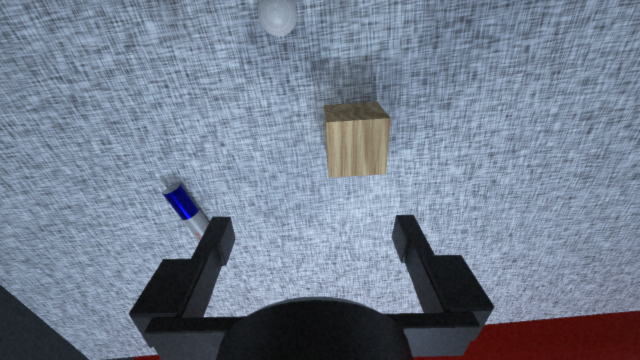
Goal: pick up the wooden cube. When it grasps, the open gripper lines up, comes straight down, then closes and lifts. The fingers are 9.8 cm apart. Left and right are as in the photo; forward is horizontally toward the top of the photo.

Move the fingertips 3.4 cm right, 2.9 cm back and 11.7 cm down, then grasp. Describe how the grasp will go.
The fingers miss it, and close on air.

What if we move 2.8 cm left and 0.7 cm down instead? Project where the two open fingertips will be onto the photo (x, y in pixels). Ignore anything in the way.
(191, 220) and (346, 219)

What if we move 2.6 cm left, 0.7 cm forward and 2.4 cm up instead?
(168, 250) and (358, 248)

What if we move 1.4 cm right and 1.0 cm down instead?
(260, 216) and (410, 215)

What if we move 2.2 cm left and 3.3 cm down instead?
(215, 197) and (351, 196)

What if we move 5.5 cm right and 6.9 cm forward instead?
(325, 116) and (527, 116)

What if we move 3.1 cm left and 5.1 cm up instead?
(132, 307) and (355, 303)

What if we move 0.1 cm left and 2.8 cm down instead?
(243, 200) and (381, 199)

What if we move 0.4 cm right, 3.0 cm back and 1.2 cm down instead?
(251, 248) and (388, 246)
